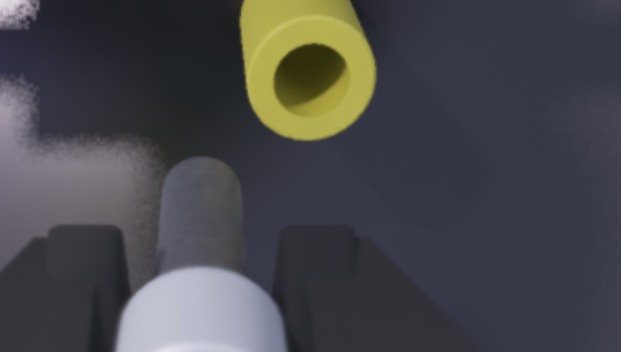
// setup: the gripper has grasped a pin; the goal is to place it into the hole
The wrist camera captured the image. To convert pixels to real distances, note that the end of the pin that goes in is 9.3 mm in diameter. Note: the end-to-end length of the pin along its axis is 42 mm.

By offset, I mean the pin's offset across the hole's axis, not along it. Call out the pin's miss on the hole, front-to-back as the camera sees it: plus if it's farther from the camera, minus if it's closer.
+3.9 mm
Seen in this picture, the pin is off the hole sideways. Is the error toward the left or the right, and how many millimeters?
Toward the left, 15.1 mm
